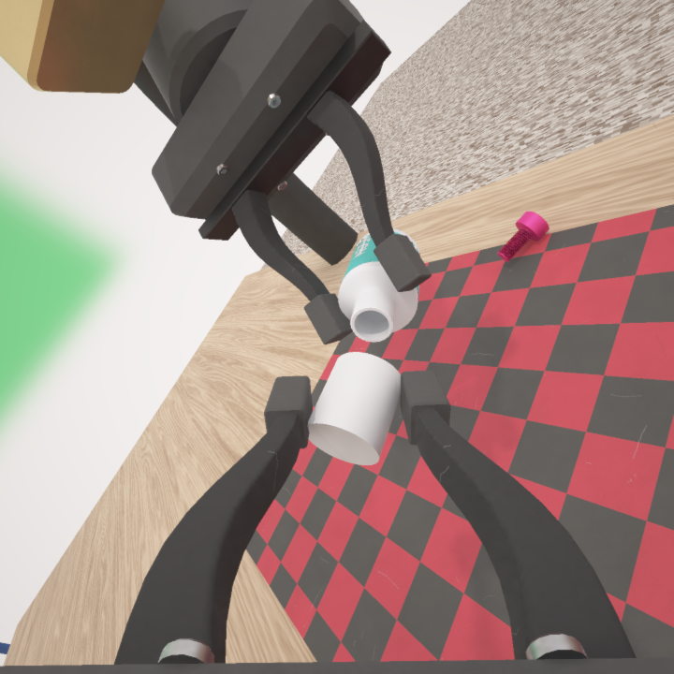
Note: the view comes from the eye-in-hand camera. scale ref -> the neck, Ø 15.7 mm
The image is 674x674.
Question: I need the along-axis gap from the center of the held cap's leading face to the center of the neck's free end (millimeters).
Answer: 28
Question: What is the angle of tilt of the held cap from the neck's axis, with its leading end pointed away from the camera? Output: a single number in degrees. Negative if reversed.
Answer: -16
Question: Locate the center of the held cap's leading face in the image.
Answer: [369, 374]
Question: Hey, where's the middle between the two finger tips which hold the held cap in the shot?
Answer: [355, 392]
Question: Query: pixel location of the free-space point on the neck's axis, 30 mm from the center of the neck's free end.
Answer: [358, 380]
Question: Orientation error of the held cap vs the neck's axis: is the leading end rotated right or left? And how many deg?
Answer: 9° right
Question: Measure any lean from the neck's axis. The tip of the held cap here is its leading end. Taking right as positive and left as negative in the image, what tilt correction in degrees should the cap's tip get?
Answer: -9°
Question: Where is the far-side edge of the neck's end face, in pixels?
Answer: [368, 342]
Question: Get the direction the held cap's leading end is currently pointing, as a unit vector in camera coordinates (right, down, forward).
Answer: [0.37, -0.74, 0.57]
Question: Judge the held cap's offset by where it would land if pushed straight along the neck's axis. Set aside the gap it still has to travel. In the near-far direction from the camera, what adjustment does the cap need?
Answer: Move it farther from the camera.
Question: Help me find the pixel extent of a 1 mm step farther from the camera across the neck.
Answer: 2.3
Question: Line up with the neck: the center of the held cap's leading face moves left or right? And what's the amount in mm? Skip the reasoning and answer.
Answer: 3 mm left
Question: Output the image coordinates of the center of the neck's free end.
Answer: [371, 325]
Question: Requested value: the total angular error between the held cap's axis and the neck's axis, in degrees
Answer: 18
